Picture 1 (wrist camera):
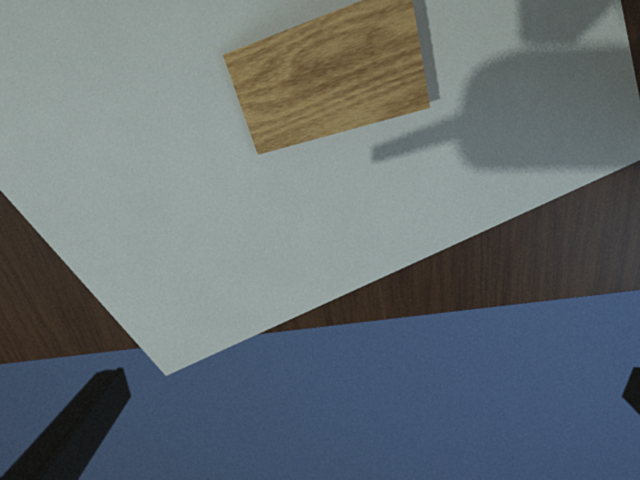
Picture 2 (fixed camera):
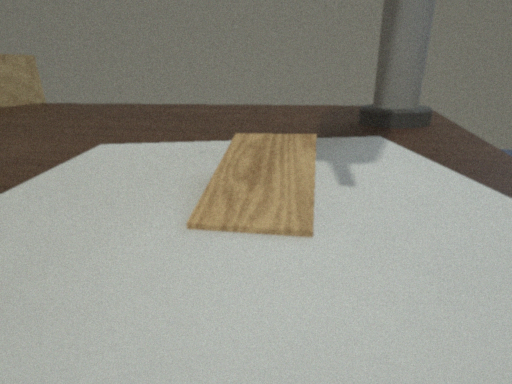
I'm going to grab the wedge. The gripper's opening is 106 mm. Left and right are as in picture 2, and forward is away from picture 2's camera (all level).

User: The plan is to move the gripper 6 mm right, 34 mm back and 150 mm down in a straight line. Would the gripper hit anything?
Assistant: No.
